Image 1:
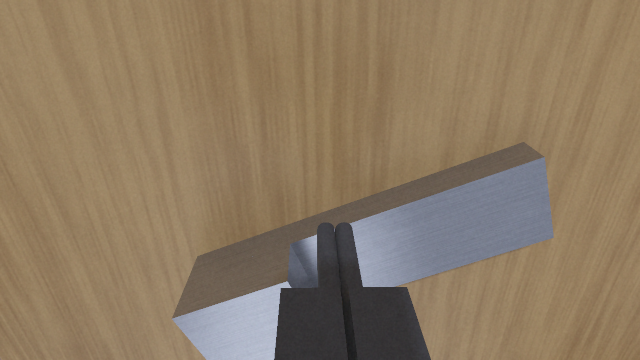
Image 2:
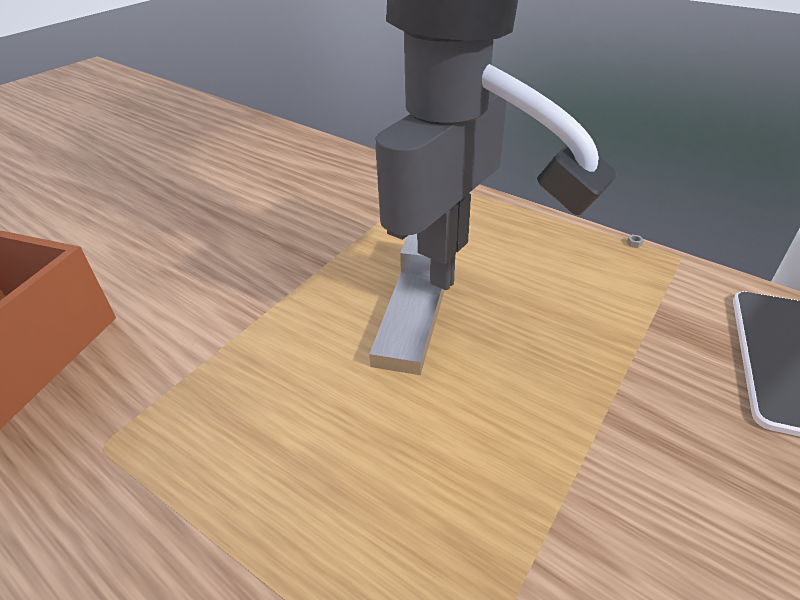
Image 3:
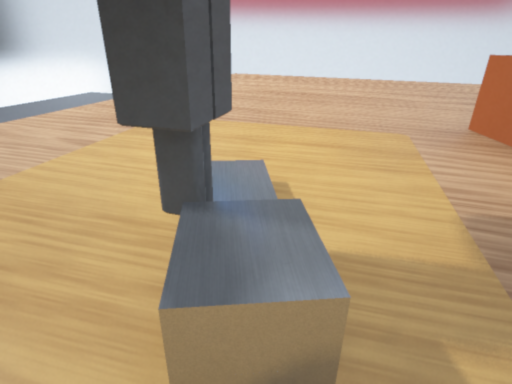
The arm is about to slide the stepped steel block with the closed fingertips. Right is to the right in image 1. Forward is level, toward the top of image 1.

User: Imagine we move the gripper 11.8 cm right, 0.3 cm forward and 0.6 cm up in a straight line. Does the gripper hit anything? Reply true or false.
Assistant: false
